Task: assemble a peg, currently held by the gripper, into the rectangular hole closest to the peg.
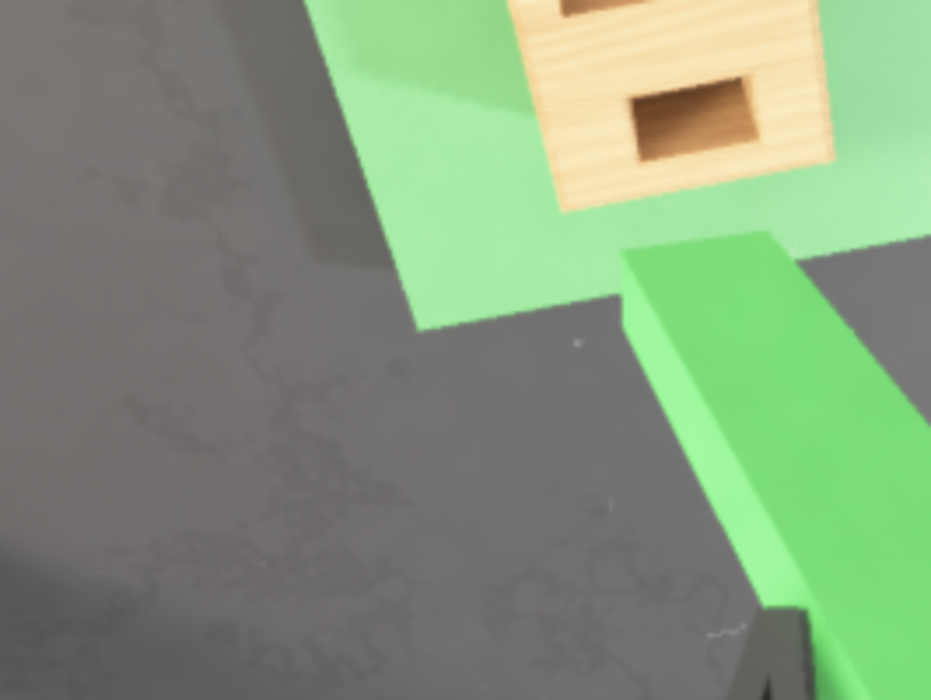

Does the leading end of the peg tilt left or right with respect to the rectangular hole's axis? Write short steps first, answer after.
Leading end at (694, 277)
50 mm back along its center line: (796, 434)
If it were straight, that would be at (726, 464)
The difference has a component of 74.7 px right
At about 7.5 px/mm, that's 74.7 / 7.5 = 10.0 mm
Its rear end leans asin(10.0 / 50) = 12° that way, so its leading end points left
=> Left

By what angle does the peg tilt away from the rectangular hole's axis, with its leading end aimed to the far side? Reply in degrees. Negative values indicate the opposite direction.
+2

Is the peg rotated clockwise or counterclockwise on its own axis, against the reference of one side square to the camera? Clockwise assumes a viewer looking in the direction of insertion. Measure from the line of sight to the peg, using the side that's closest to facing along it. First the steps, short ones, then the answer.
Across its leading end, its midline runs from (625, 287) to (762, 267)
Square to the camera, that would run from (635, 316) to (754, 238)
So it's rolled about 28° clockwise
=> Clockwise

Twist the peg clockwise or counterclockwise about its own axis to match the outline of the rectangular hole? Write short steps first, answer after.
Across its leading end, its midline runs from (625, 287) to (762, 267)
Matched to the rectangular hole, that would run from (626, 297) to (761, 257)
So it's rolled about 9° clockwise
=> Counterclockwise
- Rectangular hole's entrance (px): (694, 121)
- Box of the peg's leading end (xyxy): [623, 232, 762, 321]
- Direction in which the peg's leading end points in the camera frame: [-0.29, -0.48, 0.83]
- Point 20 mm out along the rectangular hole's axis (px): (703, 163)
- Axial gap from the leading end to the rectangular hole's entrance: 61.4 mm
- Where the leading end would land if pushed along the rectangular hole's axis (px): (668, 126)
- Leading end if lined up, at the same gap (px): (726, 271)
